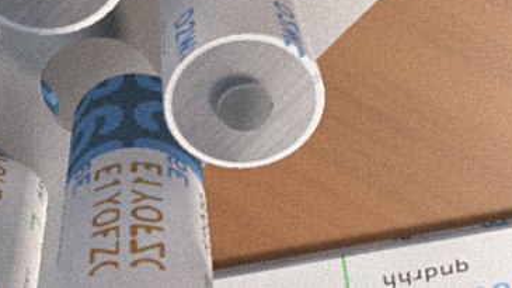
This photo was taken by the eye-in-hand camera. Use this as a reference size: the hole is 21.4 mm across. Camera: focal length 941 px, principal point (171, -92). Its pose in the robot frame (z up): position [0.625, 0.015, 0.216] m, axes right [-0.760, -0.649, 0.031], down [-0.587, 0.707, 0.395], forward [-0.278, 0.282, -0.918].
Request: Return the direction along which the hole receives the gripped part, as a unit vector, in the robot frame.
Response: [0.00, 0.00, -1.00]
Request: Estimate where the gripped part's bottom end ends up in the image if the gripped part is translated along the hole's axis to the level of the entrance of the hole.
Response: (135, 85)
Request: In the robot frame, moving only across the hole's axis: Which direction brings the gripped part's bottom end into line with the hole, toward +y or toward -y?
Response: +y
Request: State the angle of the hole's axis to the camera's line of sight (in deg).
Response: 34°
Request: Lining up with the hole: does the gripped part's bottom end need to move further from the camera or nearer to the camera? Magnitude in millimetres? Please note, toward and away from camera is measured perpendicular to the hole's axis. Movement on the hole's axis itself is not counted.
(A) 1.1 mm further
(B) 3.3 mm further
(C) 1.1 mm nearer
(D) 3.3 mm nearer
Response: A
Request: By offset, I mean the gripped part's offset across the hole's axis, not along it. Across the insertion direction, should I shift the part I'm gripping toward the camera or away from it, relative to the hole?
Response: I should shift it away from the camera.
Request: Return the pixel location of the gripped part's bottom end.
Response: (135, 125)
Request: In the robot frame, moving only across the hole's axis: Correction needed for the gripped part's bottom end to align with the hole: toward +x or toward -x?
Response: +x
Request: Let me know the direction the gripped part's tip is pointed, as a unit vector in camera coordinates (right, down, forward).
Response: [-0.03, -0.39, 0.92]
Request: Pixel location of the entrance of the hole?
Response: (99, 89)
